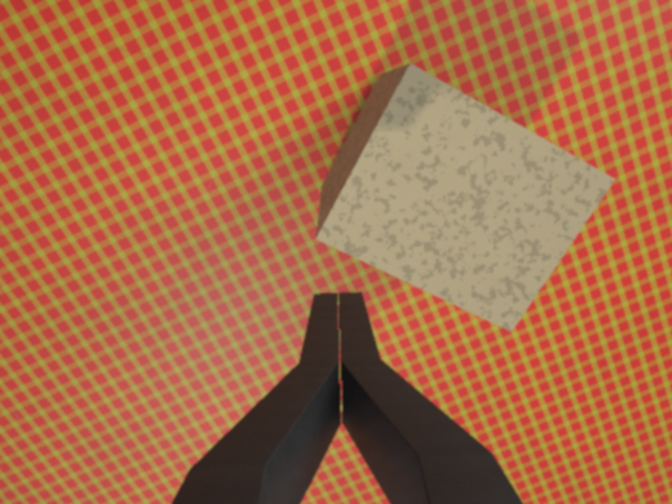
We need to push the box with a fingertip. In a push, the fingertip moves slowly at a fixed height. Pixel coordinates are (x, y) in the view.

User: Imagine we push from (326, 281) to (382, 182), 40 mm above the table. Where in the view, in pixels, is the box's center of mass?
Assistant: (436, 183)

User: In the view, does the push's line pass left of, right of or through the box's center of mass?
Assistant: Left of it

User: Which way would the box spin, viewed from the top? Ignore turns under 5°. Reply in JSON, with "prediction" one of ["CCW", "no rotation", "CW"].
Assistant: {"prediction": "CW"}
